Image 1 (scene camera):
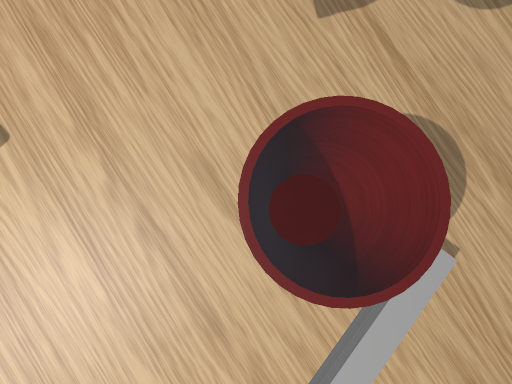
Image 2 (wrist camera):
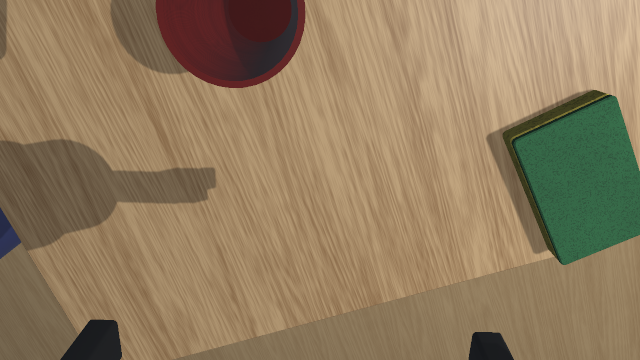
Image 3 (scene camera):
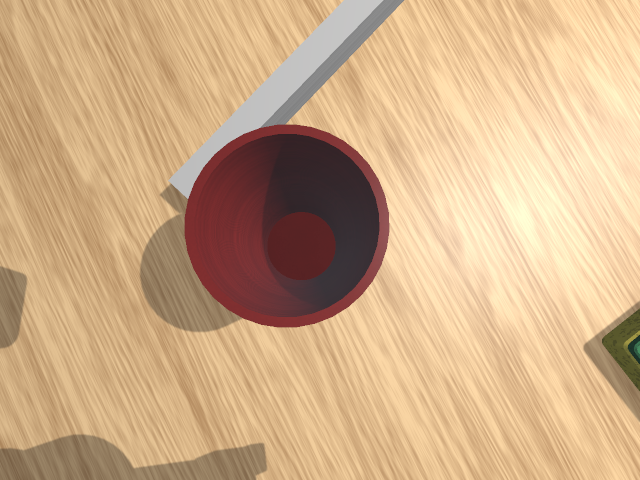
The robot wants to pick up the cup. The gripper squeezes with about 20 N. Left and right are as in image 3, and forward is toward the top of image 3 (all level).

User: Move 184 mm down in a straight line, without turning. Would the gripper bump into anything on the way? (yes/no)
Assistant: no
